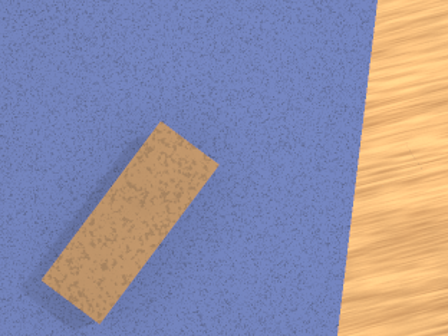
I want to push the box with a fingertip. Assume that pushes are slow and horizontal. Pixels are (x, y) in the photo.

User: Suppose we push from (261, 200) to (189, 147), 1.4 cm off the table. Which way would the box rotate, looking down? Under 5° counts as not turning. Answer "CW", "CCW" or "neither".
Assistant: CCW
